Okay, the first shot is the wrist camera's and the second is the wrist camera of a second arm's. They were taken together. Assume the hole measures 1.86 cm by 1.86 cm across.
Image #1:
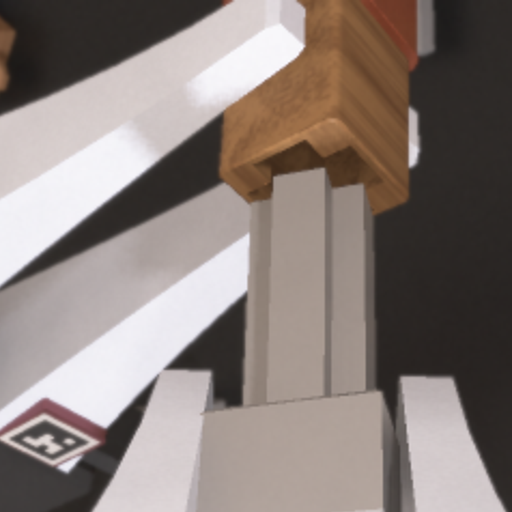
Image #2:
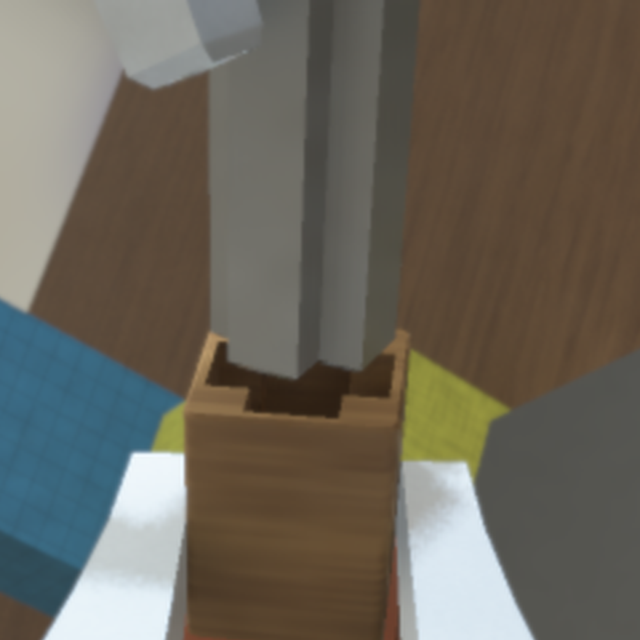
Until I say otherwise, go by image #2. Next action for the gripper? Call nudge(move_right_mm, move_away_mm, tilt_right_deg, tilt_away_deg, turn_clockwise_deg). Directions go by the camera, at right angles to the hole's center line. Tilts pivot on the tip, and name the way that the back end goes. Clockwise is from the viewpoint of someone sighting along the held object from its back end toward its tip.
nudge(0.0, 0.3, 0, -1, -21)

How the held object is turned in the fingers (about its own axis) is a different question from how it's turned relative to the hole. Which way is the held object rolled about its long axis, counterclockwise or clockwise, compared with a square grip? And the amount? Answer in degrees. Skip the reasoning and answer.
counterclockwise, 14°
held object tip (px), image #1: [312, 205]
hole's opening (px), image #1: [314, 188]
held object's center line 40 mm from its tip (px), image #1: [309, 439]
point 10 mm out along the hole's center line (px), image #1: [312, 242]
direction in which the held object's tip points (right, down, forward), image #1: [0.05, -0.89, 0.44]
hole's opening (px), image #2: [301, 369]
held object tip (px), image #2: [302, 342]
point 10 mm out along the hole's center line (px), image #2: [304, 278]
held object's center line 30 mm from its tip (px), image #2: [312, 34]
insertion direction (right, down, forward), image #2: [0.01, 0.78, 0.62]
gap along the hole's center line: 3 mm
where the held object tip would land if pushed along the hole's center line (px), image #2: [301, 370]
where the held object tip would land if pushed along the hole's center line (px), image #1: [312, 188]

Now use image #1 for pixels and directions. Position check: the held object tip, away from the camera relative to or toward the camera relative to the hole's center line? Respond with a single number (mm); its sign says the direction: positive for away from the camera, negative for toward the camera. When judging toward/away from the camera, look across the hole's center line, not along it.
0
